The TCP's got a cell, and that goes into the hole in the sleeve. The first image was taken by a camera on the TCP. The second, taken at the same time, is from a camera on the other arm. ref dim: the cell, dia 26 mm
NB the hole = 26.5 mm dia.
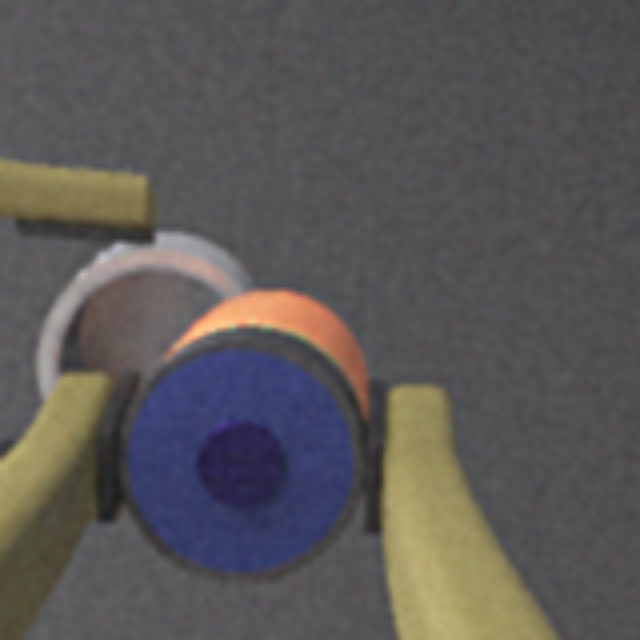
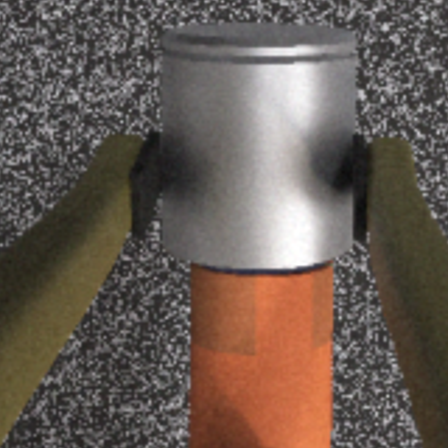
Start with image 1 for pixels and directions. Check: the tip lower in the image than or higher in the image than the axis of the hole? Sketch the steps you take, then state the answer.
Tip at [271, 387], hole at [154, 365]
Gap along the axis ≈ 7.8 mm
Pushed straight in, it lands at [270, 378]
Its miss has a component of 14.5 px down in the image
Scale that way ≈ 7.16 px/mm
Offset = 14.5 / 7.16 = 2.0 mm
So: Lower
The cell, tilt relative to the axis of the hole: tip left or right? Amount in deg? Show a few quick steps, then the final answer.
Tip at [271, 387]
50 mm back along its center line: [240, 461]
If it were straight, that would be at [278, 465]
The difference has a component of 38.3 px left
At about 9.65 px/mm, that's 38.3 / 9.65 = 4.0 mm
Its tail end leans asin(4.0 / 50) = 5° that way, so its tip points right
So: Right, 5°
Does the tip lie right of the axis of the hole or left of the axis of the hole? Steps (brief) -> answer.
Tip at [271, 387], hole at [154, 365]
Gap along the axis ≈ 7.8 mm
Pushed straight in, it lands at [270, 378]
Its miss has a component of 115.4 px right
Scale that way ≈ 7.27 px/mm
Offset = 115.4 / 7.27 = 15.9 mm
So: Right
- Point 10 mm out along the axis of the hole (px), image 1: [150, 376]
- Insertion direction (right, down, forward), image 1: [-0.07, -0.11, 0.99]
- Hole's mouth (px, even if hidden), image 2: [258, 241]
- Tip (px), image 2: [262, 259]
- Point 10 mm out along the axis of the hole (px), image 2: [258, 299]
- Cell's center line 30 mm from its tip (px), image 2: [260, 421]
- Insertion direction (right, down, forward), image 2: [0.01, -0.99, -0.15]
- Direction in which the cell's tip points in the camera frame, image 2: [0.01, -1.00, -0.07]
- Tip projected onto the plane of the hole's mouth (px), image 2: [262, 218]
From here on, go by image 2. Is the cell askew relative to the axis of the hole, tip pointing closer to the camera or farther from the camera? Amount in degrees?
Farther, 5°
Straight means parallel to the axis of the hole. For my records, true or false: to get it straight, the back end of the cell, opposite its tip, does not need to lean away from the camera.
False
